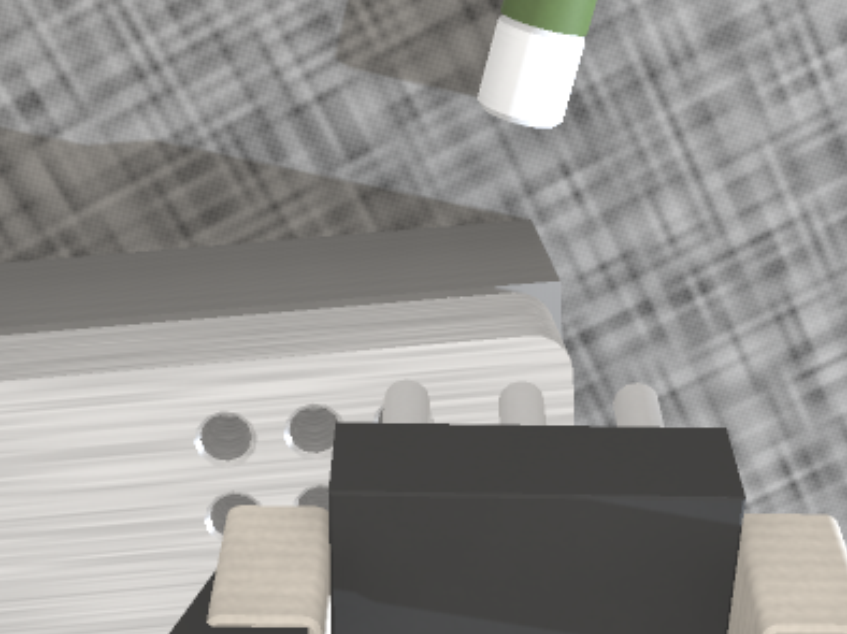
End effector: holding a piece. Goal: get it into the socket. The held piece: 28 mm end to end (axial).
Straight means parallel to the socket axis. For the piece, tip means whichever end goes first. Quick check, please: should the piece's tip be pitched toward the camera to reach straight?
No

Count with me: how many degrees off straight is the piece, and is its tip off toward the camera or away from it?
5.8 degrees, toward the camera.

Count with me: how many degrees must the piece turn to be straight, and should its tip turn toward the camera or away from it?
5.8 degrees, away from the camera.

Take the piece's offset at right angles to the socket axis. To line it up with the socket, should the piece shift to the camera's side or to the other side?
the other side

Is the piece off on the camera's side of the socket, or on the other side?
the camera's side

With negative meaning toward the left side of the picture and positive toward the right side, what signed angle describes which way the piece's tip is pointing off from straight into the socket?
+6.2°

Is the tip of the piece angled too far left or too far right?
Too far right

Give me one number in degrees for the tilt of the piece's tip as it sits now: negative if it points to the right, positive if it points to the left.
-6.2°

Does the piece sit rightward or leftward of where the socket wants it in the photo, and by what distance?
Rightward, 24.1 mm

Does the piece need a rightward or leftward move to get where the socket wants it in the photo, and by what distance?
Leftward, 24.1 mm

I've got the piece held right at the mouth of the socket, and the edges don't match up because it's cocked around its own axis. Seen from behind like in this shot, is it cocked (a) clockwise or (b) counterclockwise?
a
